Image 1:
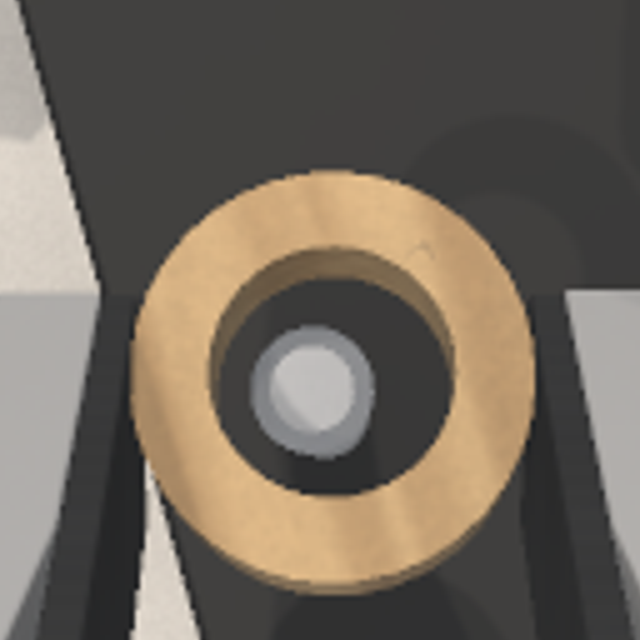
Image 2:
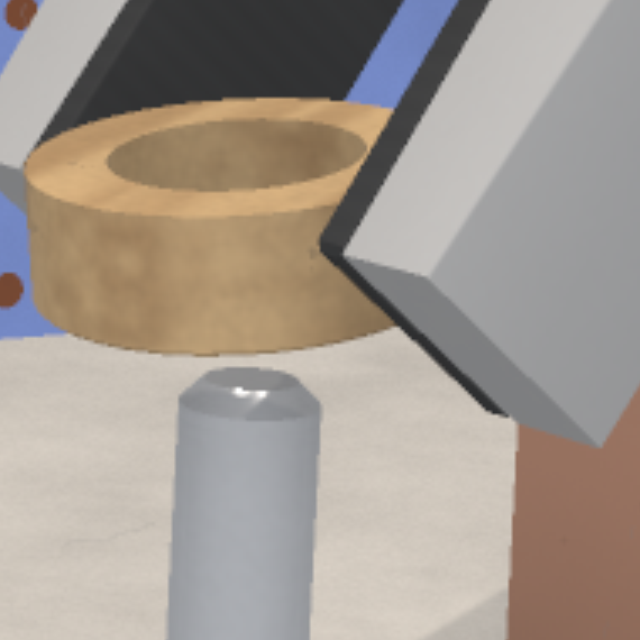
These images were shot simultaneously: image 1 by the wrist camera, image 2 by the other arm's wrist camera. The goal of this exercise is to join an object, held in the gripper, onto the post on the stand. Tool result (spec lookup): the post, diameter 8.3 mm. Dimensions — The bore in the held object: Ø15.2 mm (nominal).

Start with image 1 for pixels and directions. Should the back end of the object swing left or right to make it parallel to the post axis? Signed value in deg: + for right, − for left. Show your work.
Lower end at x=334, y=393
10 mm back along its center line: x=331, y=361
If it were straight, that would be at x=333, y=387
The difference has a component of 1.9 px left
At about 16.67 px/mm, that's 1.9 / 16.67 = 0.1 mm
Its back end leans asin(0.1 / 10) = 1° that way, so its lower end points right
Final answer: +1

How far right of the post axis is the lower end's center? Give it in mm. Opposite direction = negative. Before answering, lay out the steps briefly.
Lower end at x=334, y=393, post at x=312, y=389
Gap along the axis ≈ 5.1 mm
Pushed straight on, it lands at x=335, y=395
Its miss has a component of 23.3 px right
Scale that way ≈ 14.89 px/mm
Offset = 23.3 / 14.89 = 1.6 mm
Final answer: +1.6

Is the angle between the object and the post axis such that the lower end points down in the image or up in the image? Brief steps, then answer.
Lower end at x=334, y=393
10 mm back along its center line: x=331, y=361
If it were straight, that would be at x=333, y=387
The difference has a component of 25.4 px up in the image
At about 17.18 px/mm, that's 25.4 / 17.18 = 1.5 mm
Its back end leans asin(1.5 / 10) = 9° that way, so its lower end points down in the image
Final answer: Down

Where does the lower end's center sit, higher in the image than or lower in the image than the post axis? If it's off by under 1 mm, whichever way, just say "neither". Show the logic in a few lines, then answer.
Lower end at x=334, y=393, post at x=312, y=389
Gap along the axis ≈ 5.1 mm
Pushed straight on, it lands at x=335, y=395
Its miss has a component of 6.8 px down in the image
Scale that way ≈ 15.38 px/mm
Offset = 6.8 / 15.38 = 0.4 mm
Final answer: neither
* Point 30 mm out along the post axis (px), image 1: x=300, y=367
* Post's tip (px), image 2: x=251, y=378
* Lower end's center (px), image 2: x=244, y=285
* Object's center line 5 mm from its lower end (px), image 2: x=239, y=202
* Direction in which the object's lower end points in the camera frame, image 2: [0.05, 0.99, 0.12]
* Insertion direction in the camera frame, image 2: [-0.05, 1.00, 0.02]
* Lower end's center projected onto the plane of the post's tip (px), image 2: x=239, y=372

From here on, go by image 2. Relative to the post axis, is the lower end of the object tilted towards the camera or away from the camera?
Away
